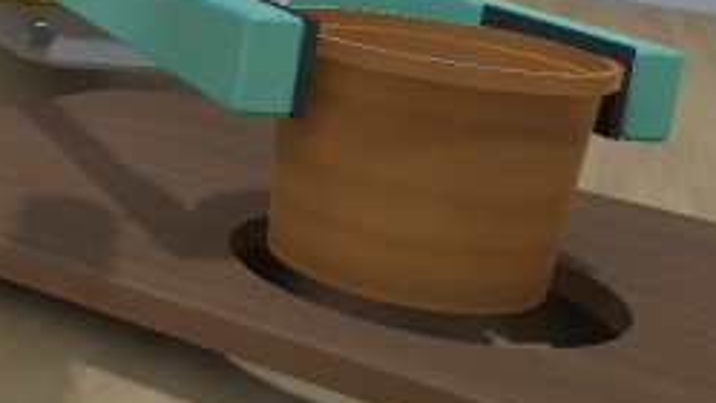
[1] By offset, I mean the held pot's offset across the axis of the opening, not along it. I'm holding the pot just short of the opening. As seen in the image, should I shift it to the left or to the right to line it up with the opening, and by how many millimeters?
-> To the right, 2 mm

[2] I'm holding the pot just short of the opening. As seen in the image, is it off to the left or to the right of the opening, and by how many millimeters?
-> To the left, 2 mm

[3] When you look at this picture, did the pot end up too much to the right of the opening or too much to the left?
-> left
